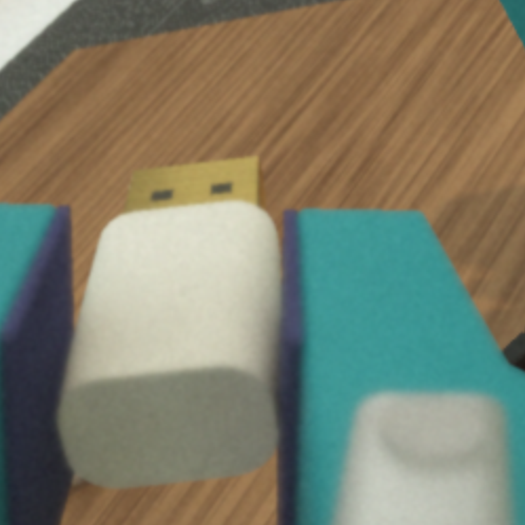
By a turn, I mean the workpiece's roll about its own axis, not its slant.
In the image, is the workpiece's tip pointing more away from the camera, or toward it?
Away
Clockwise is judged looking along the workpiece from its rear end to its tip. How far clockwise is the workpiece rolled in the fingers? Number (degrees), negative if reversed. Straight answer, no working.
-9
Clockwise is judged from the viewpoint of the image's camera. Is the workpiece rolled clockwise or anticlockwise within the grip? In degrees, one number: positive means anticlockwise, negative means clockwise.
9
